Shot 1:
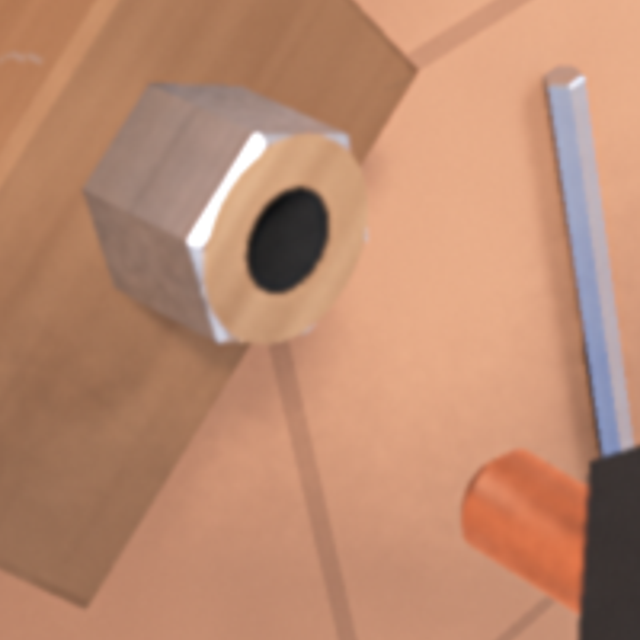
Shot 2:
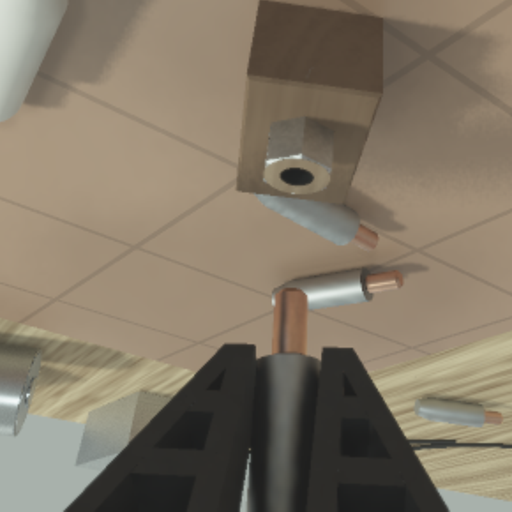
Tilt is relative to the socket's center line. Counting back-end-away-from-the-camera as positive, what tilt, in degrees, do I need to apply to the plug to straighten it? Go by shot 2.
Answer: -3 degrees
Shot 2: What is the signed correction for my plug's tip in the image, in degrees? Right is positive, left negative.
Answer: 3°
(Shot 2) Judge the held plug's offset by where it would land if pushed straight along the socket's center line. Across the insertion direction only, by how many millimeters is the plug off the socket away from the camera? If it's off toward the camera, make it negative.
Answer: +7 mm
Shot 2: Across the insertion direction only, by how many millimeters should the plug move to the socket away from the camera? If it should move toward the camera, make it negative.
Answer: -7 mm
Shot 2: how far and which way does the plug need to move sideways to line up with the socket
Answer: 1 mm left
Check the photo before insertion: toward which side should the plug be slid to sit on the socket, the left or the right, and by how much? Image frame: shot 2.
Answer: The left, 1 mm
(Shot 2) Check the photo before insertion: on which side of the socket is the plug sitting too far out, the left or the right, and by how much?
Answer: The right, 1 mm
